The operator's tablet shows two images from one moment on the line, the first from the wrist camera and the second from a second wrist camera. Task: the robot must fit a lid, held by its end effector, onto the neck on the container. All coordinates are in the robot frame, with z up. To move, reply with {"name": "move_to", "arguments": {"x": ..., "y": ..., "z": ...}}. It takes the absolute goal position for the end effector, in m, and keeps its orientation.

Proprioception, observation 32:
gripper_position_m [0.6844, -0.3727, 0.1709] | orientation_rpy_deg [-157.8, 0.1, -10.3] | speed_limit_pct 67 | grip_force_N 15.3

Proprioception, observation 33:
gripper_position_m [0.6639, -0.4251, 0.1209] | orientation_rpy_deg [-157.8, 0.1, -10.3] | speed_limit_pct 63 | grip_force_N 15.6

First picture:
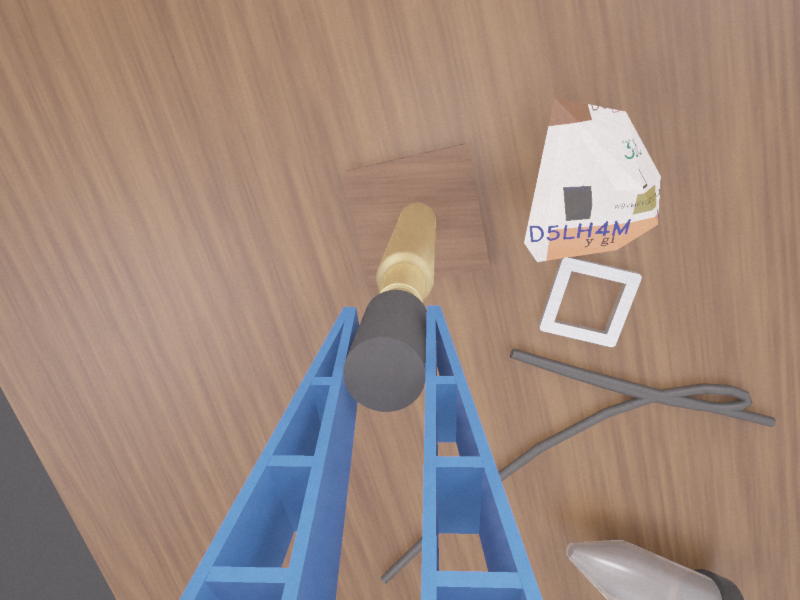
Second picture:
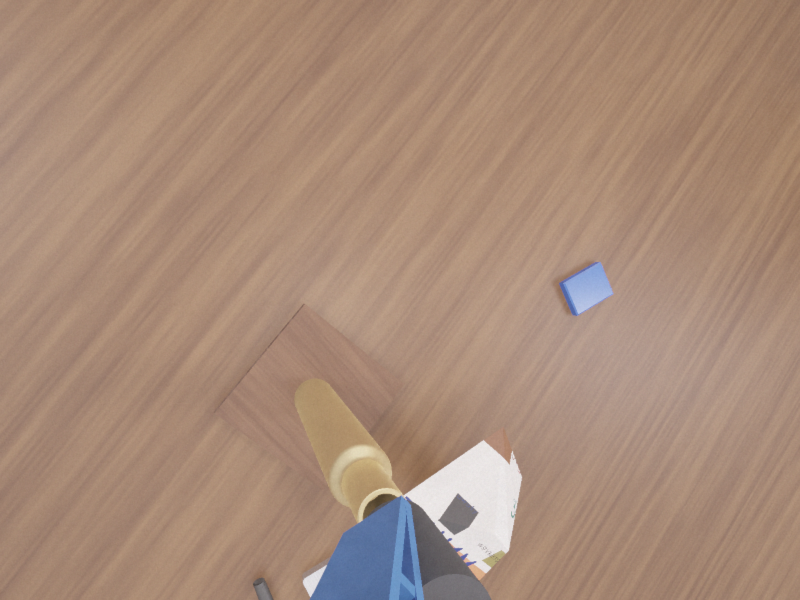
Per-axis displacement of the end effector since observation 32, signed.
[-0.0205, -0.0524, -0.0500]
